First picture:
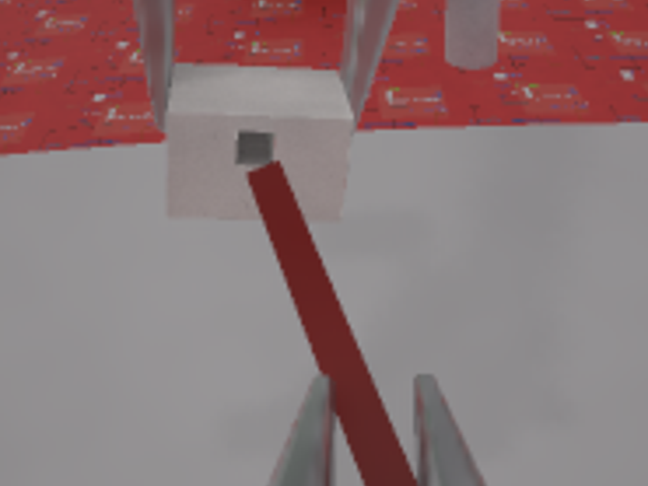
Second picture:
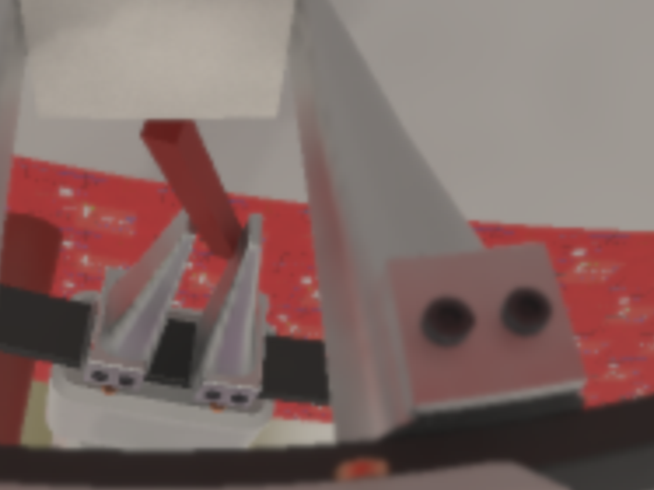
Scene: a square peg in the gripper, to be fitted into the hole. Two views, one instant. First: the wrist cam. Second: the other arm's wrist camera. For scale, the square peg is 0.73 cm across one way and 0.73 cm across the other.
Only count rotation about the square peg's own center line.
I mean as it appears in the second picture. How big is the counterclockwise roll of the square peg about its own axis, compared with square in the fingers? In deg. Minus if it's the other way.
-10
